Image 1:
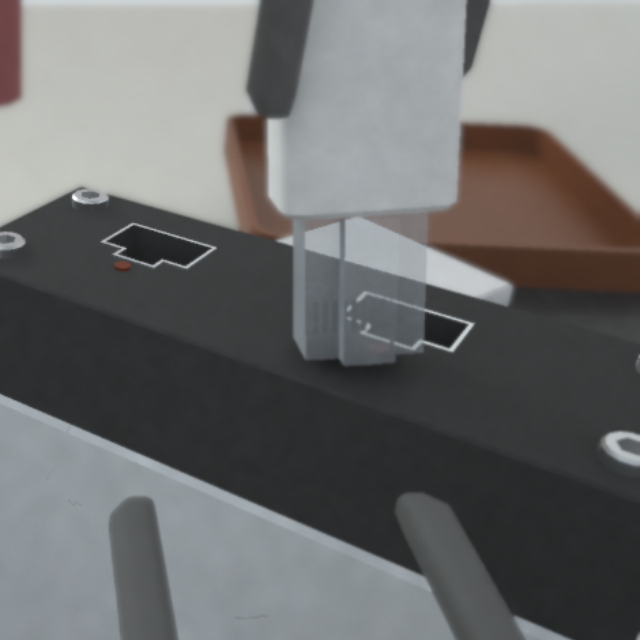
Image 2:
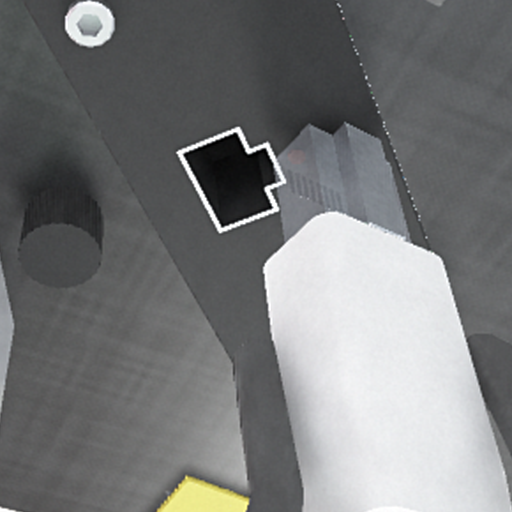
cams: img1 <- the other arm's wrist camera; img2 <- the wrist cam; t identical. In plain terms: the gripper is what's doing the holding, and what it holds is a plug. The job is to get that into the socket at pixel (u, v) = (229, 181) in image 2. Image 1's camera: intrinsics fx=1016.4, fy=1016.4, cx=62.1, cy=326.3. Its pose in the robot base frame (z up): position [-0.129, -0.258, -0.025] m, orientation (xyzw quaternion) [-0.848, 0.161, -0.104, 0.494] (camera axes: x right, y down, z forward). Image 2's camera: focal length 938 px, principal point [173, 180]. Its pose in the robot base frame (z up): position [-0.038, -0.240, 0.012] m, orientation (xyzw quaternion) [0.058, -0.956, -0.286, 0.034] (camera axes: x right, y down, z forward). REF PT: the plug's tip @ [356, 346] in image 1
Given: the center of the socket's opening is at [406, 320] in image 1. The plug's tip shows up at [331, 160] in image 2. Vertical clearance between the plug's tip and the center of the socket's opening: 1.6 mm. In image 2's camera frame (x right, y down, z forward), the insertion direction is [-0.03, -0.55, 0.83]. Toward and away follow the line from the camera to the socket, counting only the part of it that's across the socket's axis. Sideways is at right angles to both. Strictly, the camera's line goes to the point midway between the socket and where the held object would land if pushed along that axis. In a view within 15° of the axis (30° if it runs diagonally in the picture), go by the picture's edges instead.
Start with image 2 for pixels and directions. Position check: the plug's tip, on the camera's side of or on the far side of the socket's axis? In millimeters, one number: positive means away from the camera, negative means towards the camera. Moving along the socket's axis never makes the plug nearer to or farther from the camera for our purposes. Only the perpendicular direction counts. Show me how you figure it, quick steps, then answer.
Image 2: leading end at [331, 160], socket at [229, 181]
Image 1: leading end at [356, 346], socket at [406, 320]
Let g be the gap along the axis, d the offset away from image 2's camera, and s the offset to the right in image 2
s ≈ 11.9 mm
In image 2 it looks -0.7 mm out along the axis: 0.56 g + 0.83 d - 0.08 s = -0.7
In image 1 it looks -3.6 mm out along the axis: 0.89 g + 0.19 d - 0.41 s = -3.6
Solving: g = 1.6 mm, d = -0.8 mm
=> -0.8
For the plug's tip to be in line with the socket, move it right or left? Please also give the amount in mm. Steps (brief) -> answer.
Leading end at [331, 160], socket at [229, 181]
Gap along the axis ≈ 1.6 mm
Pushed straight in, it lands at [328, 152]
Its miss has a component of 103.7 px right
Scale that way ≈ 8.68 px/mm
Offset = 103.7 / 8.68 = 11.9 mm
=> left, 11.9 mm
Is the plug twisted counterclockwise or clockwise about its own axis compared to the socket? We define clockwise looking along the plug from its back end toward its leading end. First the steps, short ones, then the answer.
Across its leading end, its midline runs from [307, 184] to [356, 136]
Matched to the socket, that would run from [294, 172] to [368, 148]
So it's rolled about 34° counterclockwise
=> counterclockwise
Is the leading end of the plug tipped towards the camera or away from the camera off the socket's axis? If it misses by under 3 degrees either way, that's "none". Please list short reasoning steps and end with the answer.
Leading end at [331, 160]
30 mm back along its center line: [378, 390]
If it were straight, that would be at [390, 345]
The difference has a component of 47.0 px away from the camera
At about 7.94 px/mm, that's 47.0 / 7.94 = 5.9 mm
Its back end leans asin(5.9 / 30) = 11° that way, so its leading end points towards the camera
=> towards
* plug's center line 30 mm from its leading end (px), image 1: [360, 46]
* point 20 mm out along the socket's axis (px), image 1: [442, 148]
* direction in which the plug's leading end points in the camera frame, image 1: [0.08, 0.94, 0.32]
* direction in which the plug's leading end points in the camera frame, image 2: [-0.03, -0.71, 0.70]
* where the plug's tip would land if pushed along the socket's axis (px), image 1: [353, 360]
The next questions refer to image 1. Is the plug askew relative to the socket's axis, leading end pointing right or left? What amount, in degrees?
right, 9 degrees
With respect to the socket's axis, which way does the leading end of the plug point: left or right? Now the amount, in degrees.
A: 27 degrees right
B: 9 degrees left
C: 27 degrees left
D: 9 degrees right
D
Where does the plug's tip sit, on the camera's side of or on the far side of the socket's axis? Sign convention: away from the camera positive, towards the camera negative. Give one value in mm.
-11.1
